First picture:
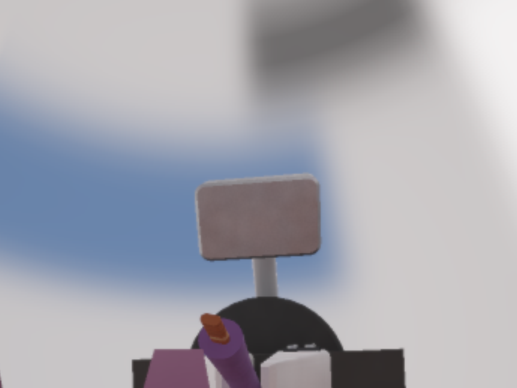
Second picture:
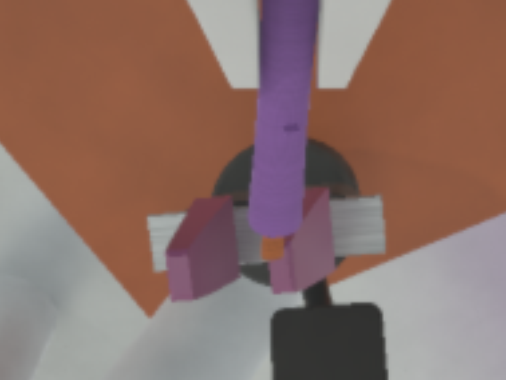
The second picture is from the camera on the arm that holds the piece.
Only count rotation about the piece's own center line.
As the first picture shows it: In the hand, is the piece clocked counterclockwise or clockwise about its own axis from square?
clockwise

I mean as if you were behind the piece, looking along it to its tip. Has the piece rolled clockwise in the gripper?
no

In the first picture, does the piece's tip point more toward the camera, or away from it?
toward

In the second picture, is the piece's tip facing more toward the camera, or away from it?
away

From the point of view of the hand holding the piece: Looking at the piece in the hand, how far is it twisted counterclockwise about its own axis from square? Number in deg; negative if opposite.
17
